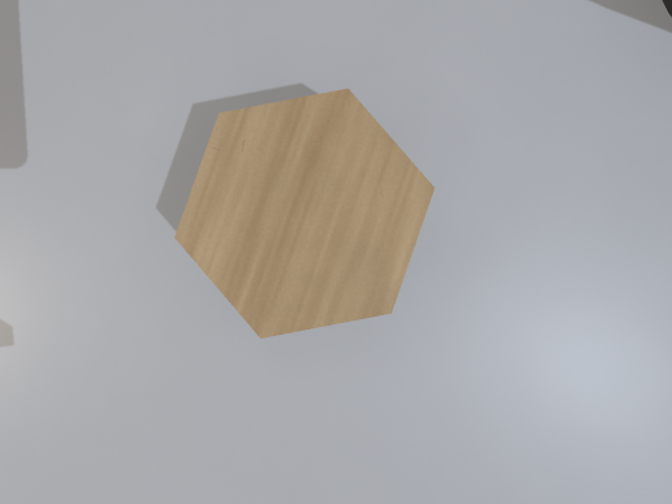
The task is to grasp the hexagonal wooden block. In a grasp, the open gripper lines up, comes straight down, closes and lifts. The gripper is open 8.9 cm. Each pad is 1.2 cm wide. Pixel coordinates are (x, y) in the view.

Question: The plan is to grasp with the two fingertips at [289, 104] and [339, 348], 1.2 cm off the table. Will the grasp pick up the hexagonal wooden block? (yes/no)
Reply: yes
